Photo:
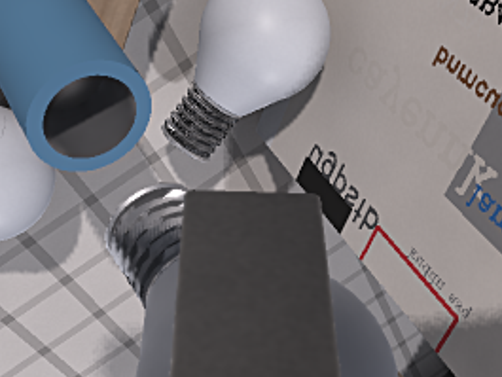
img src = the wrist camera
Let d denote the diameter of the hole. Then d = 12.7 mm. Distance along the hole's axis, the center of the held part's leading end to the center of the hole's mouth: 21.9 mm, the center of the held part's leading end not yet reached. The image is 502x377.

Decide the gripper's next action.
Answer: It's lined up and straight, so push it straight in.
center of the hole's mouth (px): (90, 118)
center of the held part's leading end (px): (151, 221)
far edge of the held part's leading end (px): (168, 249)
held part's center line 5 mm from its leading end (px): (170, 248)
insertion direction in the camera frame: [-0.44, -0.63, 0.64]
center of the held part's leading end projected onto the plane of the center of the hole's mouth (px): (88, 117)
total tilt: 2 deg
